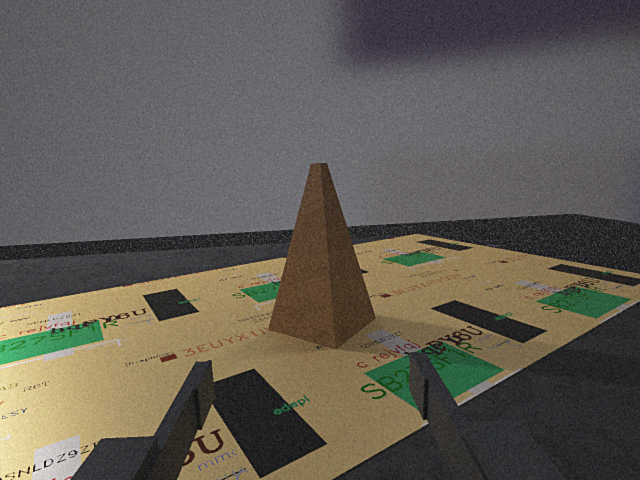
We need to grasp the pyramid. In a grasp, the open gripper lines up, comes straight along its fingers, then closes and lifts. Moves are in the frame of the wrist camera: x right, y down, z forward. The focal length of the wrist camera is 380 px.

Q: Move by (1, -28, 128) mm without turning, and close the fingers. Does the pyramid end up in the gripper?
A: Yes.

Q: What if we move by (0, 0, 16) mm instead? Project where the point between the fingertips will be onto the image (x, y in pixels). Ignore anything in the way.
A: (312, 361)

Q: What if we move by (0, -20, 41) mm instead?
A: (313, 304)

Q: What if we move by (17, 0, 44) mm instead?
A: (348, 343)

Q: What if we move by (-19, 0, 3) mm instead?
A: (264, 371)

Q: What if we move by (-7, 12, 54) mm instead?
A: (300, 360)

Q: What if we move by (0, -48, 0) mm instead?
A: (311, 250)
